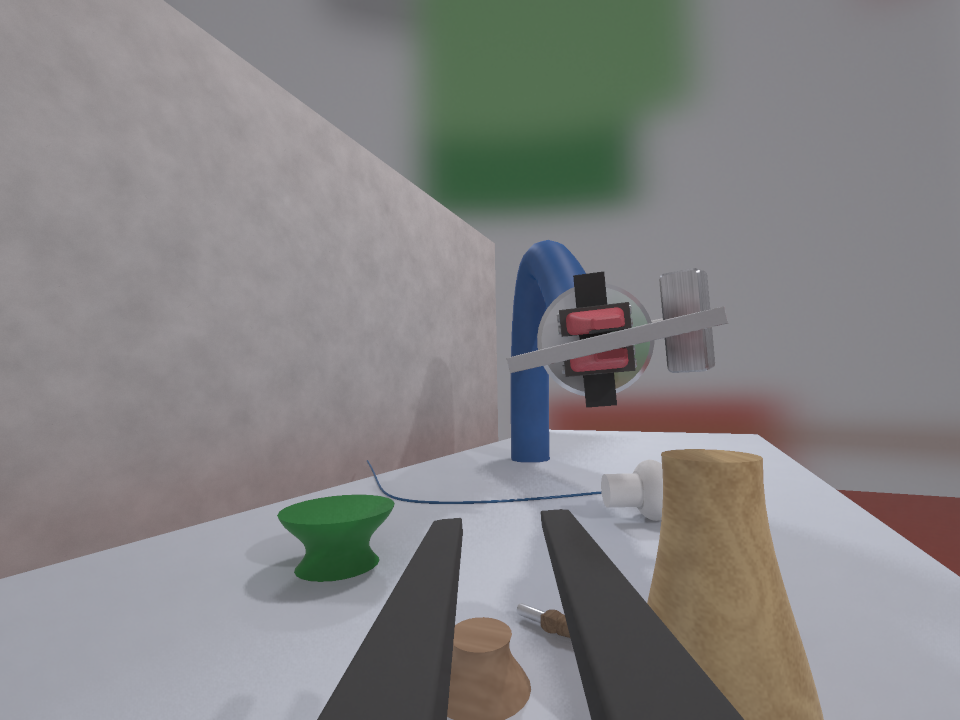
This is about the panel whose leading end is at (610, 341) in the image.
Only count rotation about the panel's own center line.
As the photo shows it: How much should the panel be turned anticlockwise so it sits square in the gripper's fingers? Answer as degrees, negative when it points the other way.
-8
